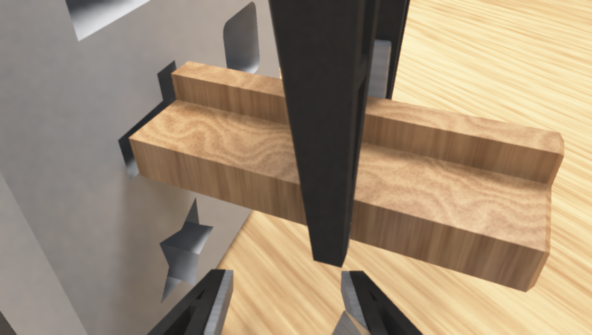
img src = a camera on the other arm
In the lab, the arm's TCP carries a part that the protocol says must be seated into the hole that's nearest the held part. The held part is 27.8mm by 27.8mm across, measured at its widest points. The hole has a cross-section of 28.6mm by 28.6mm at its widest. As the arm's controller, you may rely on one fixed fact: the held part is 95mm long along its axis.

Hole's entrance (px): [156, 130]
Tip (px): [164, 128]
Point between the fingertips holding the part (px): [351, 202]
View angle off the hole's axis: 57 degrees
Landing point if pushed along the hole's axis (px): [160, 127]
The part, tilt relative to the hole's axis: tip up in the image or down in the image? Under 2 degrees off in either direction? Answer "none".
Up
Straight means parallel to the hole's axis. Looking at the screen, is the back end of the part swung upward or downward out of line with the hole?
downward
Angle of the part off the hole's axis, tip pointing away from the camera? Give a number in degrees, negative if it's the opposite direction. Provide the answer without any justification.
3
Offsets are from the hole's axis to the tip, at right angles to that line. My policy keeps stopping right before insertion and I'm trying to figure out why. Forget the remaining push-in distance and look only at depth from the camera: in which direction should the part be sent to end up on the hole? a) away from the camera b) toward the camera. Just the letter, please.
b
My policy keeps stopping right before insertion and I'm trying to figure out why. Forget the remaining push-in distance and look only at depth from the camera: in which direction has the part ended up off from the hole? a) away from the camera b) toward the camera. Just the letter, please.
a
